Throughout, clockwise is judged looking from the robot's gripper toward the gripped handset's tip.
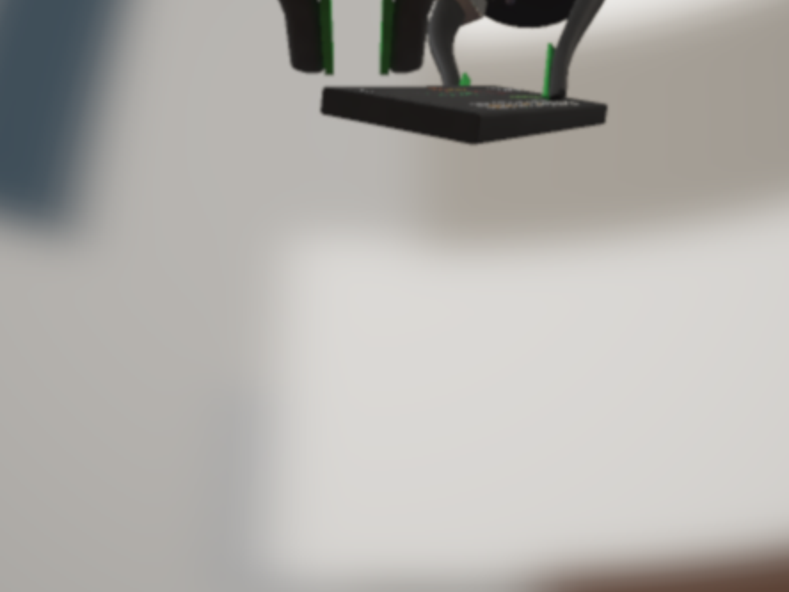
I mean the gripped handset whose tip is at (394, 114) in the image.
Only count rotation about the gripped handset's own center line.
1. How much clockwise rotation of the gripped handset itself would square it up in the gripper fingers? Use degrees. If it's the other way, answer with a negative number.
26

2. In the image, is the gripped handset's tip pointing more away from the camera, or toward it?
toward

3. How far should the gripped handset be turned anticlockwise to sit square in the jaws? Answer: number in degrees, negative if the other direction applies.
-26
